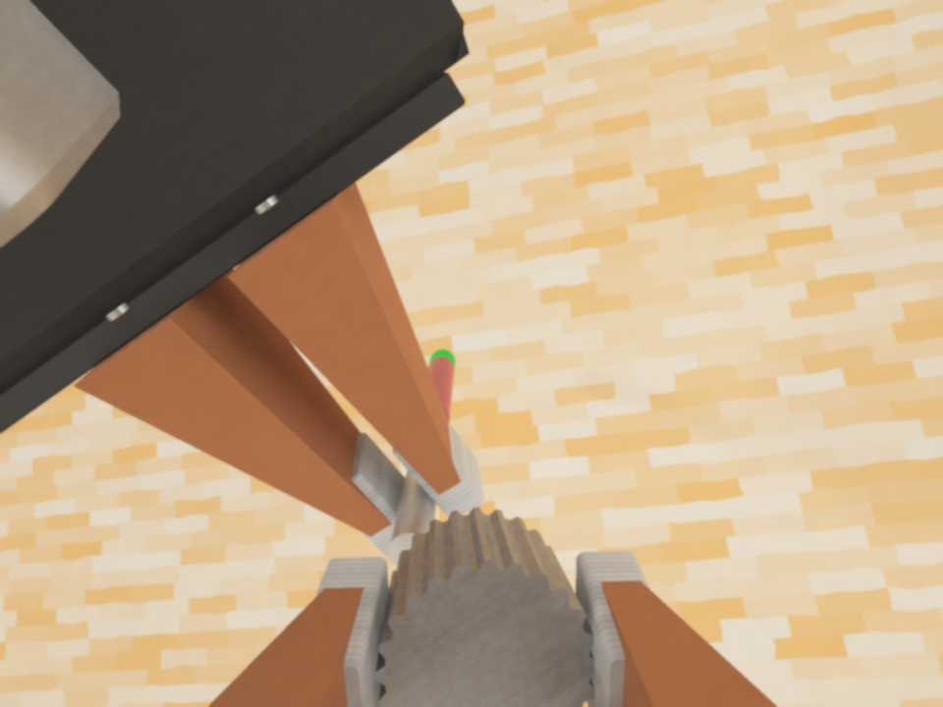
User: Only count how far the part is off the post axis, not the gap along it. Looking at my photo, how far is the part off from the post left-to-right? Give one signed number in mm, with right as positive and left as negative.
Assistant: +12.9 mm

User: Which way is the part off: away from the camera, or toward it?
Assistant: toward

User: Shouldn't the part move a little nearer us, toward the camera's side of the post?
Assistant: No

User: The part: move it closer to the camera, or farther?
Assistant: Farther

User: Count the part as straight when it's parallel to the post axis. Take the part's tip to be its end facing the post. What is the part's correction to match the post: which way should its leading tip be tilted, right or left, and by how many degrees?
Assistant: Right, 2 degrees

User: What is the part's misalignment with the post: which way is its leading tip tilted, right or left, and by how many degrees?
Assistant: Left, 2 degrees

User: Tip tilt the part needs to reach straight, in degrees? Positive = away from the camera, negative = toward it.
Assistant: -12°

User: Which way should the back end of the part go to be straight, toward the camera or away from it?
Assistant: Away from the camera, by 12°.
